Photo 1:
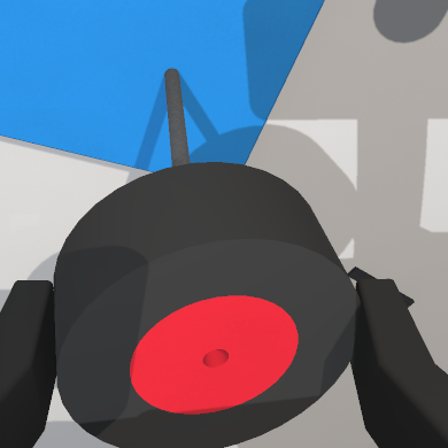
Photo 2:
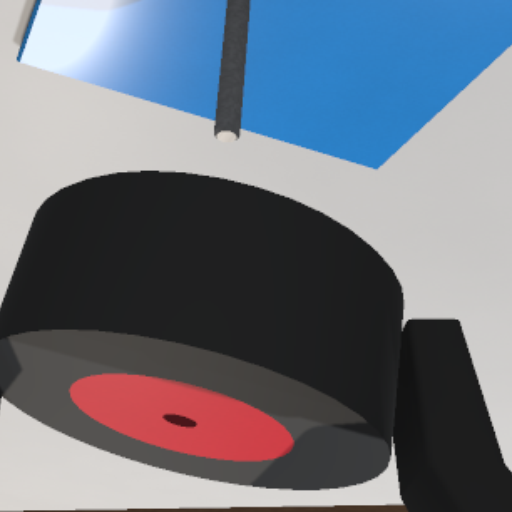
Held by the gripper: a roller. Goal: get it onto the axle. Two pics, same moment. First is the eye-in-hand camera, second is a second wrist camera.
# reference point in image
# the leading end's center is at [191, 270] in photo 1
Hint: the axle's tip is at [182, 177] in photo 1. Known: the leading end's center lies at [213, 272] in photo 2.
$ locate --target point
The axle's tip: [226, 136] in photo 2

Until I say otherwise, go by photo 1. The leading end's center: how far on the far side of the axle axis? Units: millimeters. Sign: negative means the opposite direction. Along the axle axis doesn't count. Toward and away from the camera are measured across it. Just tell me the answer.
2.8
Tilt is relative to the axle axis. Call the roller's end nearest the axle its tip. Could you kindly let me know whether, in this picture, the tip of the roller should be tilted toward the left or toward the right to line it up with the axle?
The tip should be tilted toward the right.
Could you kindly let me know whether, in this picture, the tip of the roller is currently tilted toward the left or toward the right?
The tip is tilted toward the left.
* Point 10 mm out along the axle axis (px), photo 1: [185, 210]
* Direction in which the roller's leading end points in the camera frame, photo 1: [-0.22, -0.51, 0.83]
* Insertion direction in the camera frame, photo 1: [-0.09, -0.53, 0.85]
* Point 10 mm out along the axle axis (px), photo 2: [221, 197]
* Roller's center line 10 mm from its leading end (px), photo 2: [196, 348]
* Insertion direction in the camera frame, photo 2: [0.10, -0.80, 0.60]
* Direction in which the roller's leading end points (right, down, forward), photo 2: [0.22, -0.78, 0.58]
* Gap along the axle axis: 22.5 mm
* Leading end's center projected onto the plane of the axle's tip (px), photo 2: [226, 125]
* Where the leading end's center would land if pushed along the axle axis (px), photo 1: [183, 189]
